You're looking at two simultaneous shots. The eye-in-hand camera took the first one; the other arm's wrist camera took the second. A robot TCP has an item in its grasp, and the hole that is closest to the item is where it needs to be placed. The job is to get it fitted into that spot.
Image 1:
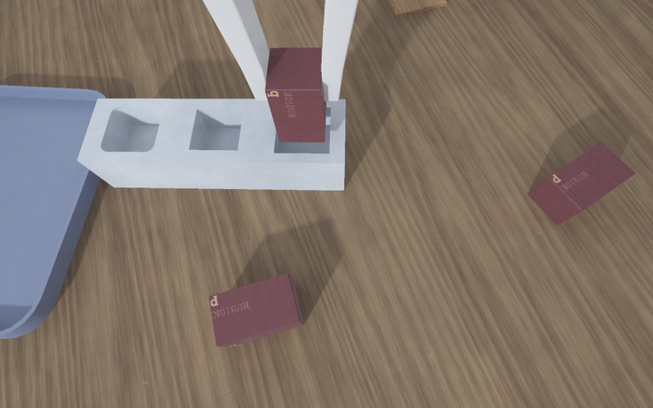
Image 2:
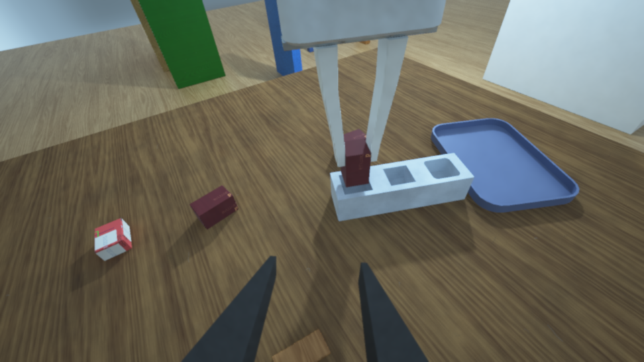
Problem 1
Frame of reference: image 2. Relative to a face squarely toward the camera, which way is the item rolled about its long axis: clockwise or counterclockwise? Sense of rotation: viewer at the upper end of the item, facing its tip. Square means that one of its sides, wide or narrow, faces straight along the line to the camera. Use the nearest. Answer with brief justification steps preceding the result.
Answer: Across its tip, its midline runs from x=343, y=179 to x=365, y=176
Square to the camera, that would run from x=343, y=177 to x=365, y=178
So it's rolled about 16° counterclockwise
Answer: counterclockwise
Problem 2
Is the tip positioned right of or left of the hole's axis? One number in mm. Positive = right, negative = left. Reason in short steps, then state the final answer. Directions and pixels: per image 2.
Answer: Tip at x=354, y=178, hole at x=355, y=182
Gap along the axis ≈ 6.7 mm
Pushed straight in, it lands at x=354, y=182
Its miss has a component of 0.9 px left
Scale that way ≈ 0.89 px/mm
Offset = 0.9 / 0.89 = 1.0 mm
Answer: -1.0
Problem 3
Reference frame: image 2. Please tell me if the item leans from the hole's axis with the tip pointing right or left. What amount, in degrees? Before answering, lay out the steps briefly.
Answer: Tip at x=354, y=178
30 mm back along its center line: x=355, y=157
If it were straight, that would be at x=355, y=157
The difference has a component of 0.1 px right
At about 0.97 px/mm, that's 0.1 / 0.97 = 0.1 mm
Its upper end leans asin(0.1 / 30) = 0° that way
Answer: 0 degrees
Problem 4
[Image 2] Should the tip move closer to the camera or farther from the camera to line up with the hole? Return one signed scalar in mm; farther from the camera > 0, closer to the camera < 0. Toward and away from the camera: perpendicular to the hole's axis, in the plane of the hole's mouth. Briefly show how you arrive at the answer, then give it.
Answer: Image 2: tip at x=354, y=178, hole at x=355, y=182
Image 1: tip at x=303, y=123, hole at x=303, y=129
Let g be the gap along the axis, d the offset away from image 2's camera, and s the offset to the right in image 2
s ≈ -1.0 mm
In image 2 it looks 4.8 mm out along the axis: 0.71 g + 0.7 d = 4.8
In image 1 it looks 3.3 mm out along the axis: 0.57 g - 0.74 d + 0.37 s = 3.3
Solving: g = 6.6 mm, d = 0.1 mm
Answer: -0.1
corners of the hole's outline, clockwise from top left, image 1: x=278, y=107, x=330, y=107, x=329, y=153, x=273, y=153
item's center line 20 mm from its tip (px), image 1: x=299, y=100
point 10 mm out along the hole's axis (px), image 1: x=301, y=119
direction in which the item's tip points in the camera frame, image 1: [0.03, 0.38, 0.92]
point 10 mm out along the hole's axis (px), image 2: x=355, y=175
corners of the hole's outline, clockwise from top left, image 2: x=338, y=175, x=365, y=170, x=373, y=190, x=344, y=194
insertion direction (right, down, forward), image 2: [0.06, 0.71, 0.70]
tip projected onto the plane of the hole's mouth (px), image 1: x=304, y=130
